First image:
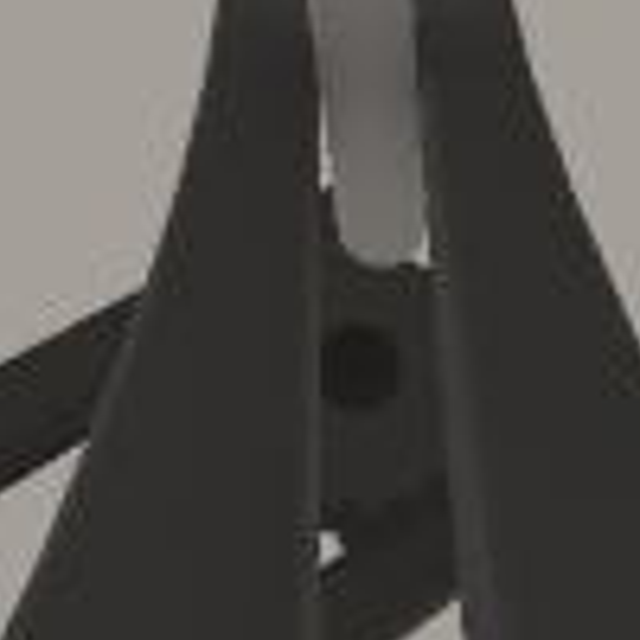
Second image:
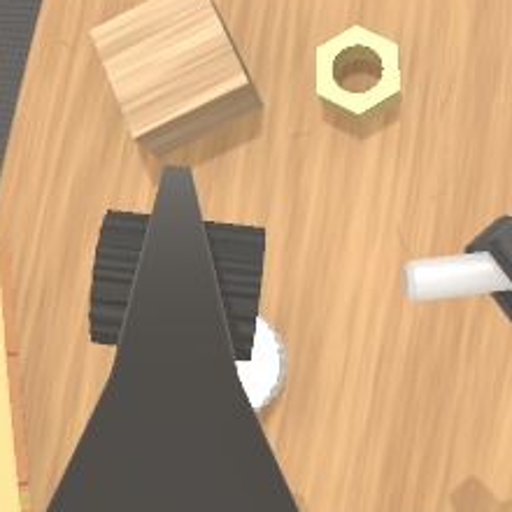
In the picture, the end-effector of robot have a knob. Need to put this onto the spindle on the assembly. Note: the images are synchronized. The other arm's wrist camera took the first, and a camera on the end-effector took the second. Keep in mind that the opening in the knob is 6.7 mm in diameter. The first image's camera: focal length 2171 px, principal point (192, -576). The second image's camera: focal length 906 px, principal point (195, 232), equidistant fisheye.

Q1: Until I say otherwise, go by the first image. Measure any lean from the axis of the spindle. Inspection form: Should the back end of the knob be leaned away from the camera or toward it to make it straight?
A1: The back end should be leaned 13° toward the camera.

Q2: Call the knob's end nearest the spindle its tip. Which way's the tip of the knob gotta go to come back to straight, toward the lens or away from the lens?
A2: Away

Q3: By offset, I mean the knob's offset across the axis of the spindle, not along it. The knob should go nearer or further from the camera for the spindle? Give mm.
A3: Nearer, 1 mm.

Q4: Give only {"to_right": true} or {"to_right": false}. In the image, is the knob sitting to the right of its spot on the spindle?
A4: {"to_right": false}
